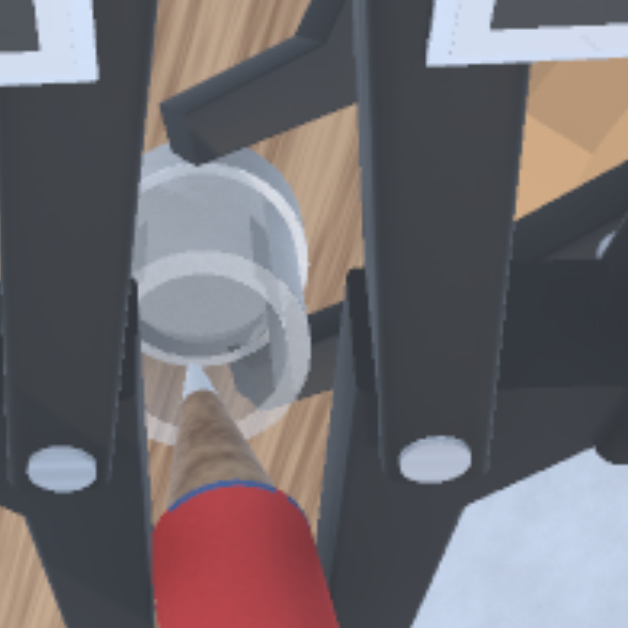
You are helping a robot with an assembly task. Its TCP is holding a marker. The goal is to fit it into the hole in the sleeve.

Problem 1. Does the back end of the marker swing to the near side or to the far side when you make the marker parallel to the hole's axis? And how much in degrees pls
near side, 2.5°
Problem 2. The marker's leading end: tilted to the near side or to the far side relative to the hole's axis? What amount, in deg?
near side, 2.5°
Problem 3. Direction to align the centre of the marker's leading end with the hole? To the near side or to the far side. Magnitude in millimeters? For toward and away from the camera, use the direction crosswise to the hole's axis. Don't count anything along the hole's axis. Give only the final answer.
far side, 12.4 mm
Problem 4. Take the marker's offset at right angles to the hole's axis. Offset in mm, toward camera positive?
12.4 mm
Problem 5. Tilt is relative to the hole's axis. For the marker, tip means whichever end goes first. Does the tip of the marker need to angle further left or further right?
Further right
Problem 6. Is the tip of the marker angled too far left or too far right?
Too far left
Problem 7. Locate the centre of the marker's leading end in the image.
[193, 369]
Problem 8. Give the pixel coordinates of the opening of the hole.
[201, 354]
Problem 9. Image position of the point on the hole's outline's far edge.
[202, 429]
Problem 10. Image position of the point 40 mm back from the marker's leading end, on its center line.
[242, 608]
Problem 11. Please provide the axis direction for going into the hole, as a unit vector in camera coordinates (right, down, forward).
[0.06, -0.56, 0.82]
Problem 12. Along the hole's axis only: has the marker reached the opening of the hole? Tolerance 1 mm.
no
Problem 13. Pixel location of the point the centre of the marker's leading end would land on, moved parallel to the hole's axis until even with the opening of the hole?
[192, 258]
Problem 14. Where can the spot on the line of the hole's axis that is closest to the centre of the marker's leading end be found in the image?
[203, 474]
